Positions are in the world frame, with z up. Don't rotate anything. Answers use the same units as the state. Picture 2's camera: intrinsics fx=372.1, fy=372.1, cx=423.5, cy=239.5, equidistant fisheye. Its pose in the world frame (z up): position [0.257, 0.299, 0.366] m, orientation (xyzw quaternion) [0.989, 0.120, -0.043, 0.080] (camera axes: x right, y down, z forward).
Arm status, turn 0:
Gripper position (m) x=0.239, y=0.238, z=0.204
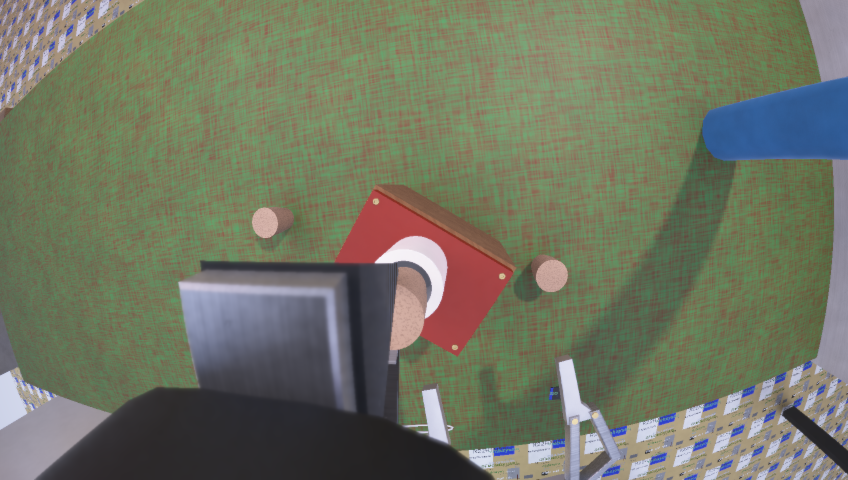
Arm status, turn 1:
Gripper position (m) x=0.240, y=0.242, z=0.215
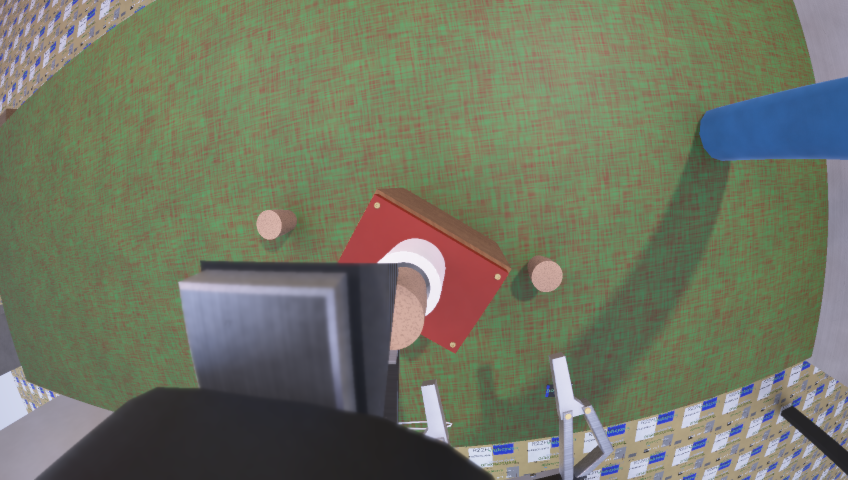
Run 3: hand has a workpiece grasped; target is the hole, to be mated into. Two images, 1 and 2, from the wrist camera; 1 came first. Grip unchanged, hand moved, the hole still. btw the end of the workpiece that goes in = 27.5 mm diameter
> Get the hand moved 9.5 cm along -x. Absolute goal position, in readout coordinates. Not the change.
x=0.145, y=0.242, z=0.215
